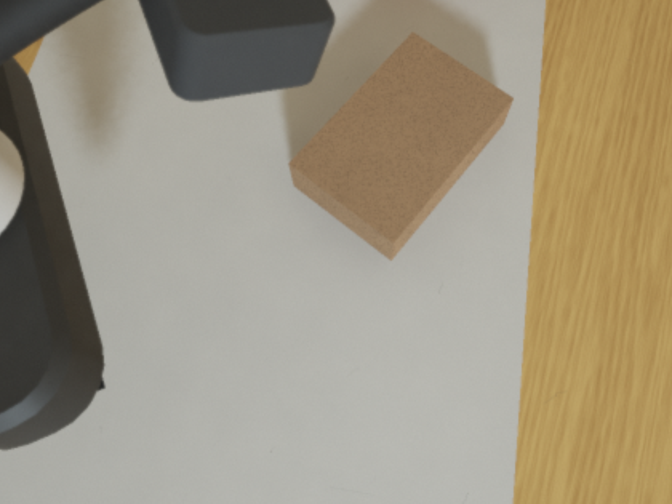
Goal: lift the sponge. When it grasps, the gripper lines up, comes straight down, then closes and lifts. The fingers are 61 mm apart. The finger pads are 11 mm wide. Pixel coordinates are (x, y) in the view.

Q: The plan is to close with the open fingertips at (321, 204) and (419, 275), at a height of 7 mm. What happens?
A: A finger hits the sponge on the way in.
